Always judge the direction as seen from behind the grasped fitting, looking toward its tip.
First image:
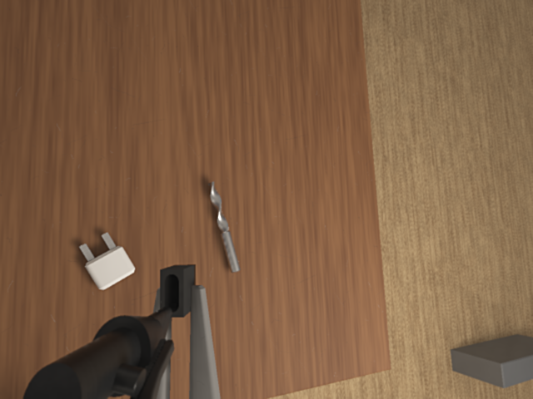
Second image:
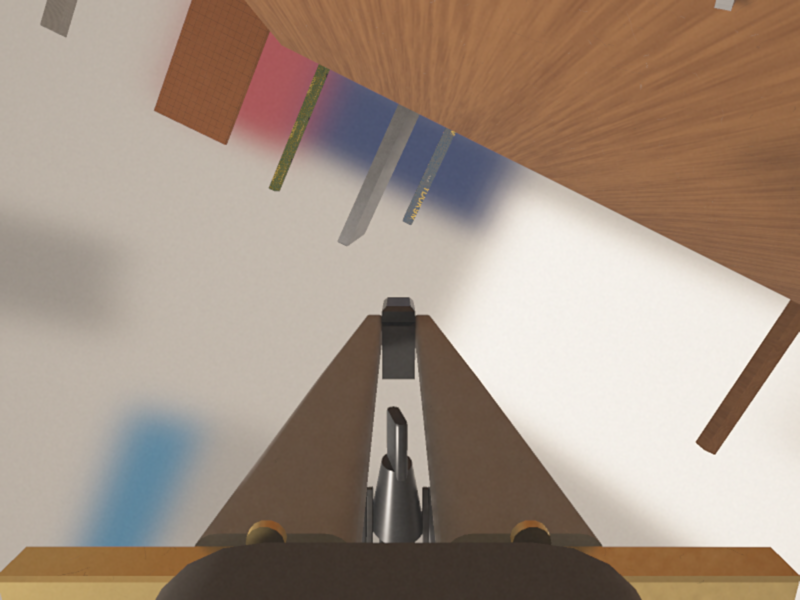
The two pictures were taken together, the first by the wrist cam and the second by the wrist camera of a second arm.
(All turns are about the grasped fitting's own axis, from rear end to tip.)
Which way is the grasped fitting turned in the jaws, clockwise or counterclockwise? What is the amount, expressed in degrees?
clockwise, 14°

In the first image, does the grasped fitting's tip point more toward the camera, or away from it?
away
